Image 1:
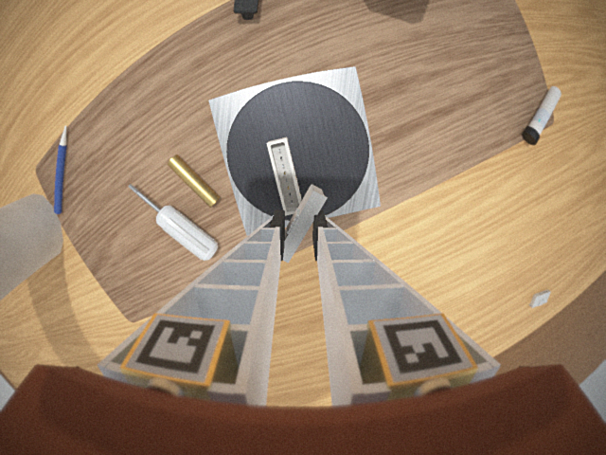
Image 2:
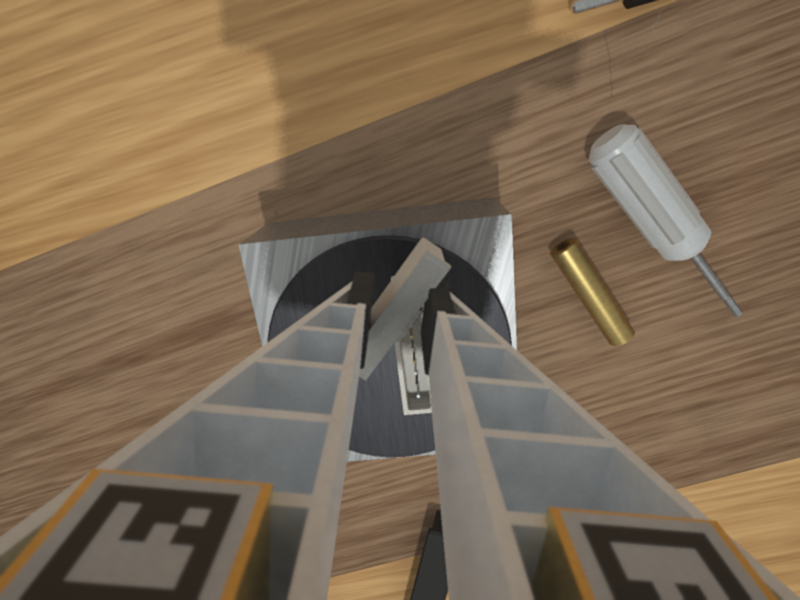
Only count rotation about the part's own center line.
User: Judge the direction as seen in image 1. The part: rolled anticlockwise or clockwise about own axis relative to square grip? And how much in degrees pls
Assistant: 29° clockwise
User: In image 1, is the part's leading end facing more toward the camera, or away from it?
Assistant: Away
